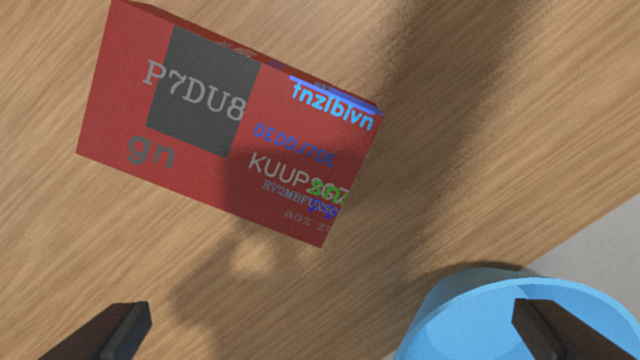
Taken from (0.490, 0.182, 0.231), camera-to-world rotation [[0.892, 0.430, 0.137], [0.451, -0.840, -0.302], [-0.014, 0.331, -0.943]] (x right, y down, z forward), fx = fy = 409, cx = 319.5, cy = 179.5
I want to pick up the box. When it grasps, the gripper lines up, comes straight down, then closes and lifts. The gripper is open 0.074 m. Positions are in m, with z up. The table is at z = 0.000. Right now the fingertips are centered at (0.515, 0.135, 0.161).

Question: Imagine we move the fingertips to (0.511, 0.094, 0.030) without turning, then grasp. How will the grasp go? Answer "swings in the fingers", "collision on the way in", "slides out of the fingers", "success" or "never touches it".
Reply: slides out of the fingers

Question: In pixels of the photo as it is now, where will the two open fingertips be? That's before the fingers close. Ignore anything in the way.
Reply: (218, 212) and (355, 210)

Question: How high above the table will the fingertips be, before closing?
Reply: 0.030 m

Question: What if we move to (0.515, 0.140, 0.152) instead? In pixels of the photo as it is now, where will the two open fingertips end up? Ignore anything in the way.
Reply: (174, 271) and (508, 267)

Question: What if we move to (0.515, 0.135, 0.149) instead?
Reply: (171, 281) and (490, 278)

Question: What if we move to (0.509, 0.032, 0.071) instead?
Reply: (145, 347) and (296, 346)

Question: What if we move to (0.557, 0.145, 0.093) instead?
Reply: (342, 220) and (544, 217)
